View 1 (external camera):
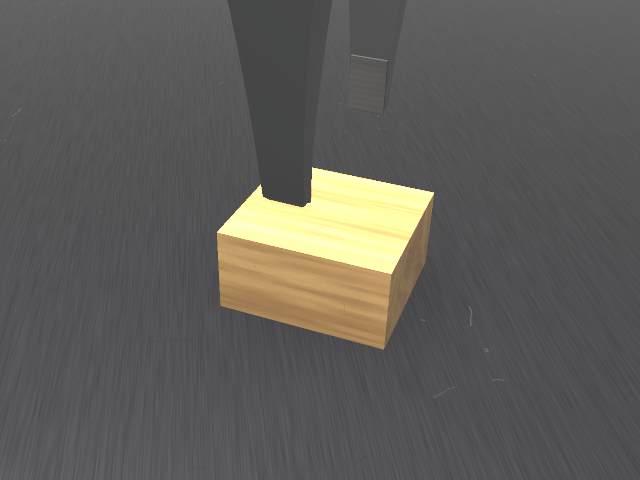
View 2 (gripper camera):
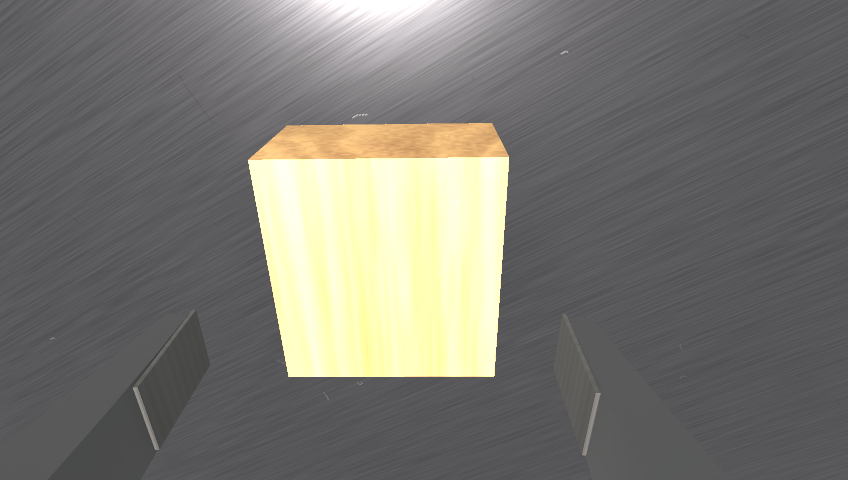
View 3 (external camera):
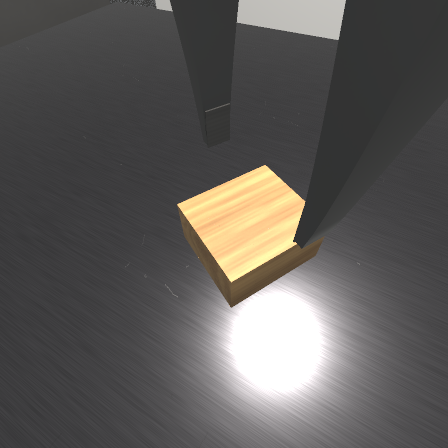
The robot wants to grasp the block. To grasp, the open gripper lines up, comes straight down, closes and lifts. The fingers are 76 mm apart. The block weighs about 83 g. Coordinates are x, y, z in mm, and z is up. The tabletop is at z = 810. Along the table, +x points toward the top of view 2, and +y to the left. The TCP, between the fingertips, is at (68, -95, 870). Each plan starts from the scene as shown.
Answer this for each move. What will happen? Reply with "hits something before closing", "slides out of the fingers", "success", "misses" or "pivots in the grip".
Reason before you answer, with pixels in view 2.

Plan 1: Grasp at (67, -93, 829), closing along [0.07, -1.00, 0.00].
Open fingertips: (259, 261) and (518, 247)
Their height above the table: 19 mm
Way in: clear.
The fingers overlap it by 15 mm from their tips.
Width at the pads: 60 mm
Once gripped, the pads press on it head-on.
Weight: about 83 g
Center of mass: (390, 250), 0 mm horizontally from the middle of where it's gripped
The pads can hold that.
Answer: success

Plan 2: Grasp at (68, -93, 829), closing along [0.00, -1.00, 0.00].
Open fingertips: (257, 249) and (517, 252)
Their height above the table: 19 mm
Way in: clear.
The fingers overlap it by 15 mm from their tips.
Width at the pads: 60 mm
Once gripped, the pads press on it head-on.
Weight: about 83 g
Center of mass: (390, 250), 1 mm horizontally from the middle of where it's gripped
The pads can hold that.
Answer: success

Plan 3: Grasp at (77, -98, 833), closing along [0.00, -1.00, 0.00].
Open fingertips: (264, 228) and (541, 230)
Their height above the table: 23 mm
Way in: clear.
The fingers overlap it by 11 mm from their tips.
Width at the pads: 60 mm
Once gripped, the pads press on it head-on.
Weight: about 83 g
Center of mass: (390, 250), 10 mm horizontally from the middle of where it's gripped
The pads can hold that.
Answer: success

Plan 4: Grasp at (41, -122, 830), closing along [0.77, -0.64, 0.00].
Open fingertips: (405, 397) and (570, 247)
Their height above the table: 20 mm
Way in: clear.
The fingers overlap it by 14 mm from their tips.
They meet a corner or a slope.
That's too steep for friction to hold.
Answer: slides out of the fingers

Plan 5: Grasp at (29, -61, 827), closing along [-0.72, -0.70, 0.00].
Open fingertips: (197, 280) and (377, 410)
Their height above the table: 17 mm
Way in: clear.
The fingers overlap it by 17 mm from their tips.
They meet a corner or a slope.
That's too steep for friction to hold.
Answer: slides out of the fingers
